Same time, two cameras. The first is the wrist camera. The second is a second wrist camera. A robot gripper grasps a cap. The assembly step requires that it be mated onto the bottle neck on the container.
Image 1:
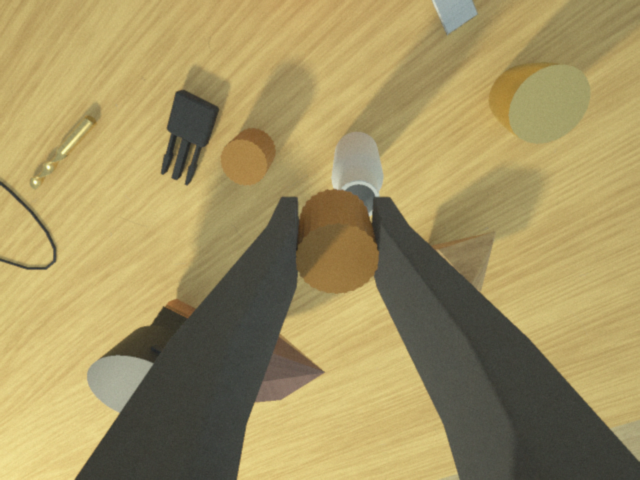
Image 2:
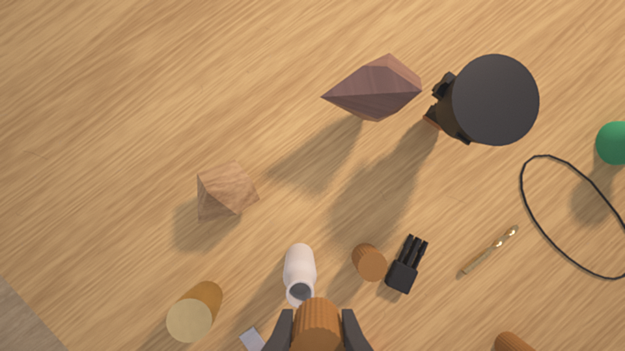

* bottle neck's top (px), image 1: [358, 200]
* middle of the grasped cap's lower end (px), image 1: [334, 221]
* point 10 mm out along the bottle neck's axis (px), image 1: [358, 211]
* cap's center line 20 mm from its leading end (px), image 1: [336, 251]
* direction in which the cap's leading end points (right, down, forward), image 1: [0.00, -0.50, 0.86]
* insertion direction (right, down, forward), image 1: [0.07, -0.50, 0.86]
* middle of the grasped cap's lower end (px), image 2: [317, 320]
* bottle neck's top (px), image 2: [300, 294]
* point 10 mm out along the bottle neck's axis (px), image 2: [300, 302]
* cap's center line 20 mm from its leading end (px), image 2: [317, 347]
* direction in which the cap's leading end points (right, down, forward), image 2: [0.00, 0.00, 1.00]
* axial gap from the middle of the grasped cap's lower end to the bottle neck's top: 23 mm
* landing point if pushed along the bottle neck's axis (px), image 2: [314, 297]
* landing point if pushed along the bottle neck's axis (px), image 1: [336, 195]

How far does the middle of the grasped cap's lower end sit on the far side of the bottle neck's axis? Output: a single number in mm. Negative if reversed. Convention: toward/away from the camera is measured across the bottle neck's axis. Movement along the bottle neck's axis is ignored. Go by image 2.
3

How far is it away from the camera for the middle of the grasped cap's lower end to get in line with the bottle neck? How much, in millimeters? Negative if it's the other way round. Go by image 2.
-3

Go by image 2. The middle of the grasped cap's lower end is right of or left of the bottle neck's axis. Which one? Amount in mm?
right, 9 mm

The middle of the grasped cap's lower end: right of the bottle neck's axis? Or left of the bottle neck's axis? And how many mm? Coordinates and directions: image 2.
right, 9 mm

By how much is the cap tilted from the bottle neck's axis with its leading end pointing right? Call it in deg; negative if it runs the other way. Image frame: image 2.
4

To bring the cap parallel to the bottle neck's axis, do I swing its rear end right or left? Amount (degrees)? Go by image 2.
right, 4°

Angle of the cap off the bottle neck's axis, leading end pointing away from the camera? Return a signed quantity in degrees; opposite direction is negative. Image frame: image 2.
0
